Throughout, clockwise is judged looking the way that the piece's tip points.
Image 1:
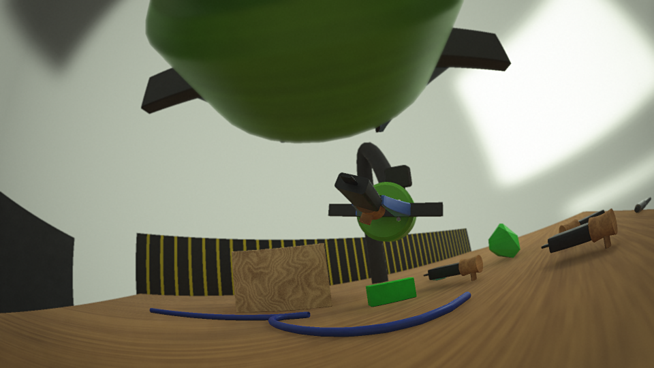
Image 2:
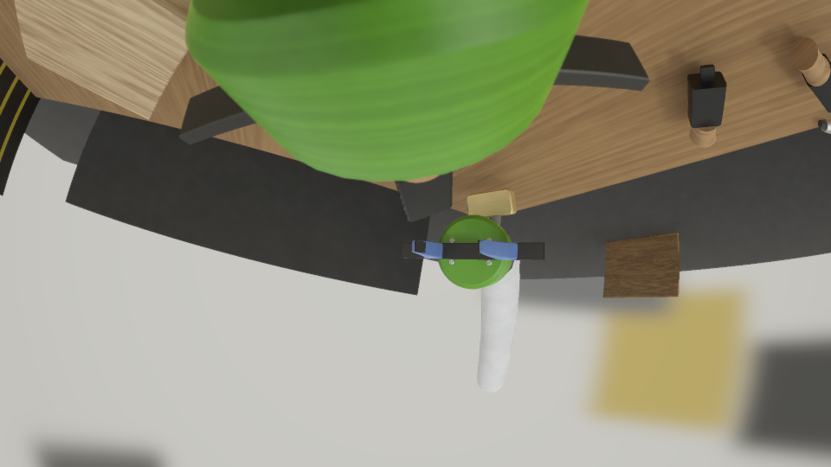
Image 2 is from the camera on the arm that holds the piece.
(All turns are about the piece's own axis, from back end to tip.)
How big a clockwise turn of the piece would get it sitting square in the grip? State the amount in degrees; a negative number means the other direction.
15
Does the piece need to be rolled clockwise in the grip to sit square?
Yes
